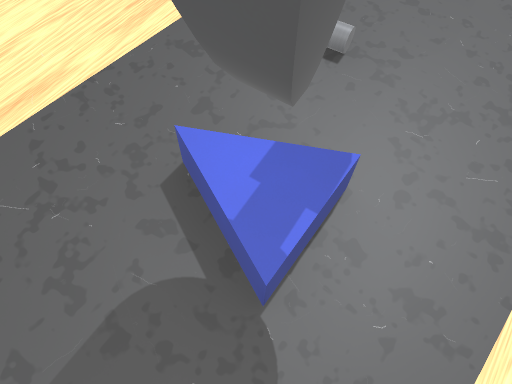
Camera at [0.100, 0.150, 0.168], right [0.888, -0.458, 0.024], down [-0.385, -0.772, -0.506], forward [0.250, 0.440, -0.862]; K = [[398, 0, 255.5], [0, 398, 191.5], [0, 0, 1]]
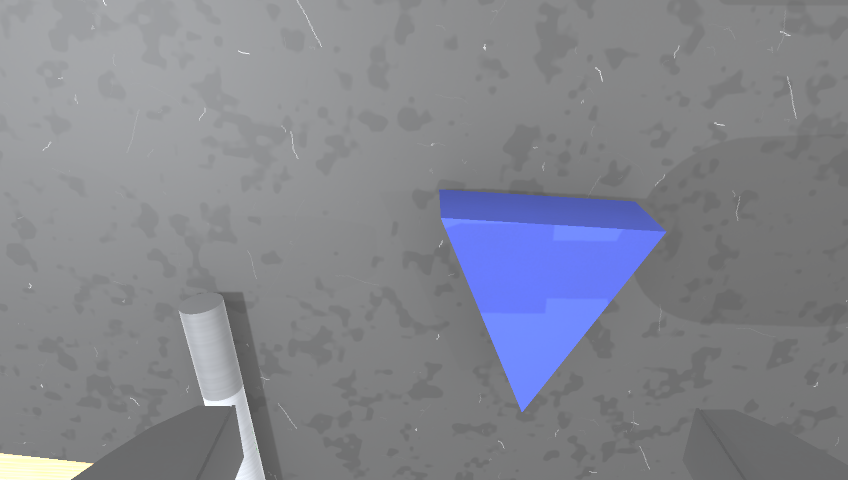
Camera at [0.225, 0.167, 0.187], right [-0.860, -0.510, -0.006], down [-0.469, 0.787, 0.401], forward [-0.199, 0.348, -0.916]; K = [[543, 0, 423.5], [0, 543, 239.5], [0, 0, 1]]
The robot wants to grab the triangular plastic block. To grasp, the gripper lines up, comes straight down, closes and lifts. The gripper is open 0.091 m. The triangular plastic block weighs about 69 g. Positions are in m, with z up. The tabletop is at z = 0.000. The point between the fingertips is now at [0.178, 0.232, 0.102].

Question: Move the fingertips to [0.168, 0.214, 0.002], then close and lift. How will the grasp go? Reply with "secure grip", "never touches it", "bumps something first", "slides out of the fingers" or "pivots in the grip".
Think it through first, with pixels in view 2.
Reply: Open fingertips: [372, 211] and [622, 212]
Their height above the table: 0.002 m
Way in: a finger hits the triangular plastic block at [649, 251].
Answer: bumps something first
